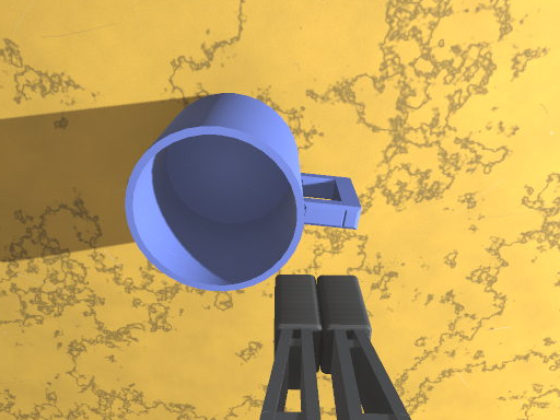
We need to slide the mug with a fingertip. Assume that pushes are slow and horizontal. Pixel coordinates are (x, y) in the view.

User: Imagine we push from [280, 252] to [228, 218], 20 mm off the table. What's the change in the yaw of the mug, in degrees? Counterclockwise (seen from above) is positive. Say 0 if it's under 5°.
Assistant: -29
